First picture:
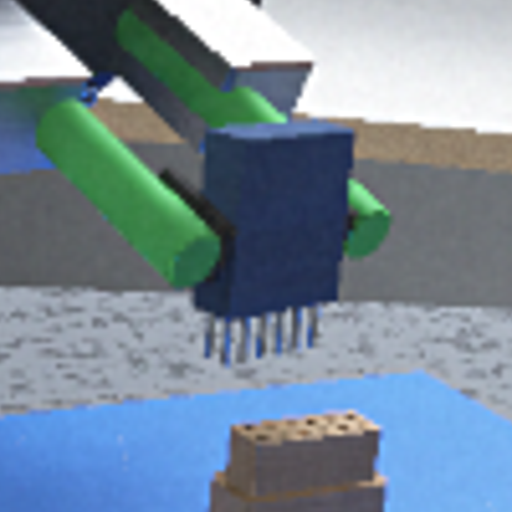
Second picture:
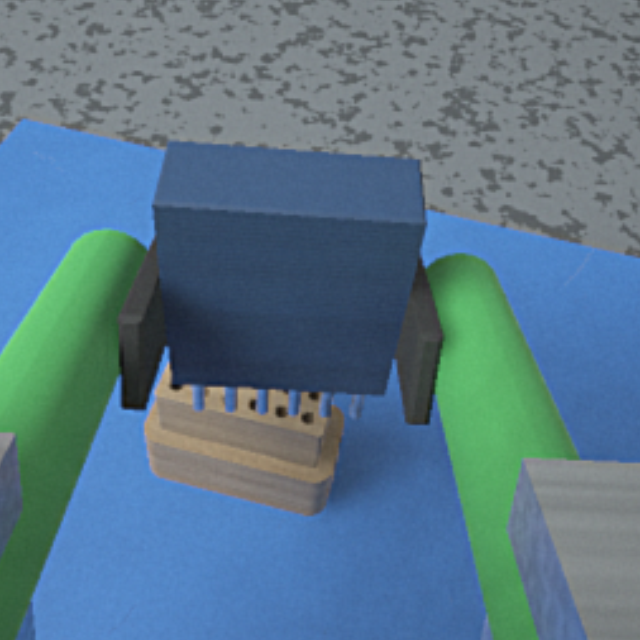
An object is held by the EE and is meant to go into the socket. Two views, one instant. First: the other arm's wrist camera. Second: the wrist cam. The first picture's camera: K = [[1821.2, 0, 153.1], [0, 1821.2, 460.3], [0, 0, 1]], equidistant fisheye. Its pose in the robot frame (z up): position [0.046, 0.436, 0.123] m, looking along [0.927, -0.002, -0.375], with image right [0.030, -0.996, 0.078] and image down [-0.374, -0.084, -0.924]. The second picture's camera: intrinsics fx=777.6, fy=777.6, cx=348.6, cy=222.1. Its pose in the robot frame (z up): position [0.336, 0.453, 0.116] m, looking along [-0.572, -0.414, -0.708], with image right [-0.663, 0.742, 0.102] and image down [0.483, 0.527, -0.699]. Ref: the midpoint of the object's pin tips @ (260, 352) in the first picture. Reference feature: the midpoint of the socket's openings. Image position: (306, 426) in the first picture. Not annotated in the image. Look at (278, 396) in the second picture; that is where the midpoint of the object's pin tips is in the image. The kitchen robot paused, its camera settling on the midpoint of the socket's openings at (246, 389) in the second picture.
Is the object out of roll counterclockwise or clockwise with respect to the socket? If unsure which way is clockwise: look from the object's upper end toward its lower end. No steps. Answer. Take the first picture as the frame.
Counterclockwise

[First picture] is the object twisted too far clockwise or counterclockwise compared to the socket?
counterclockwise

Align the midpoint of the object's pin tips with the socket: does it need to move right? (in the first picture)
Yes

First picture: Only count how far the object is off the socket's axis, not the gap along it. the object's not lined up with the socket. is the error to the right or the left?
to the left

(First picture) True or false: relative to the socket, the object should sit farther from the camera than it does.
False

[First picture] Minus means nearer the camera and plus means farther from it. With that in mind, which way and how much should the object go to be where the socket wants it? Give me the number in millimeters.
-2 mm

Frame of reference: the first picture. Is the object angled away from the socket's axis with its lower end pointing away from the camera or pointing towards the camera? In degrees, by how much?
0°

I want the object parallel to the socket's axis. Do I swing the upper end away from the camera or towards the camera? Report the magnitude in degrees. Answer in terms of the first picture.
0°

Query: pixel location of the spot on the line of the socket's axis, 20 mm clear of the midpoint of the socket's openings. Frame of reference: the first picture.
(321, 297)

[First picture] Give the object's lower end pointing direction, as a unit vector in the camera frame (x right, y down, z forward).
[-0.08, 0.92, 0.37]

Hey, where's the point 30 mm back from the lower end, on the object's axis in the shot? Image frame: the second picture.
(291, 209)

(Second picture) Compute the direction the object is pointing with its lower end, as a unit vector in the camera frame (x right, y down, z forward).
[-0.10, 0.70, 0.71]

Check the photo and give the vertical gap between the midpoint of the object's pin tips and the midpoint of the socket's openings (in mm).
10 mm

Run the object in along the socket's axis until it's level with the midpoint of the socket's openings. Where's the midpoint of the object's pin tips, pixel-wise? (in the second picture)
(275, 441)

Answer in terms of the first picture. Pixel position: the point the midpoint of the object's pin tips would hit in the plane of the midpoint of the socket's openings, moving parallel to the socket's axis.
(253, 416)

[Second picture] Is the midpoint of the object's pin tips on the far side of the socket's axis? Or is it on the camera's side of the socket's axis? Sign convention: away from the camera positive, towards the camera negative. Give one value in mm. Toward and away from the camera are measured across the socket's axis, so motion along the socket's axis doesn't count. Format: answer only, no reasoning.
-7

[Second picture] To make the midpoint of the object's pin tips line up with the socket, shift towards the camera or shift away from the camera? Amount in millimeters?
Away, 7 mm
